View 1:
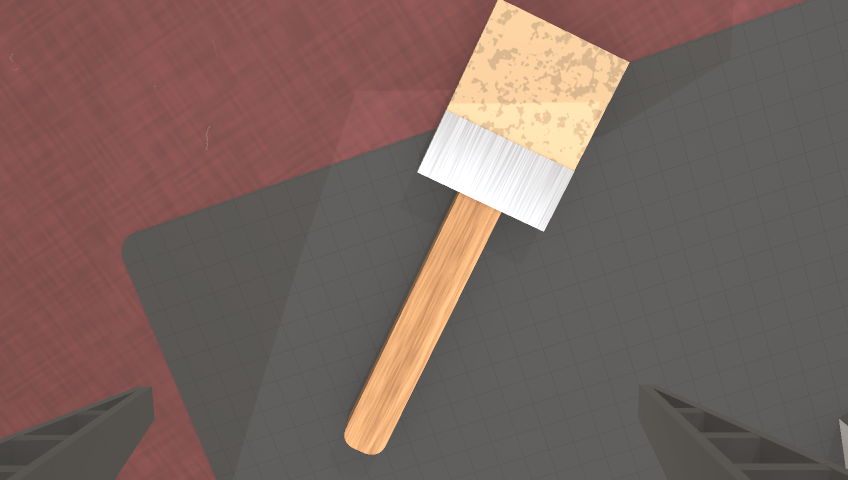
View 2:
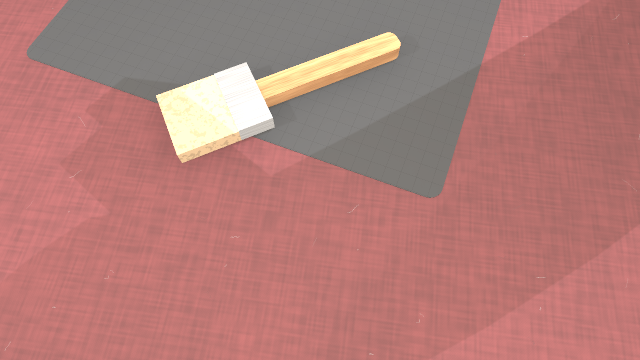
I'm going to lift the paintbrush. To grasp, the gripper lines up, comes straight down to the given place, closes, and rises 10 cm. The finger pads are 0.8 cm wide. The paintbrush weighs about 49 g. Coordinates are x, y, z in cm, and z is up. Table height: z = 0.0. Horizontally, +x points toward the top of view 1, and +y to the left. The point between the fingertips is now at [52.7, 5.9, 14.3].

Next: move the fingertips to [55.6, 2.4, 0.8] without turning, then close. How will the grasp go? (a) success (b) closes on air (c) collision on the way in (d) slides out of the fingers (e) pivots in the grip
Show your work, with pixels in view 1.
Open fingertips: [361, 195] and [642, 193]
Their height above the table: 0.8 cm
Way in: clear.
The fingers overlap it by 0.5 cm from their tips.
Width at the pads: 4.4 cm
Once gripped, the pads press on it about 25° from head-on.
Weight: about 49 g
Center of mass: [480, 199], 0.7 cm horizontally from the middle of where it's gripped
The pads can hold that.
Answer: a
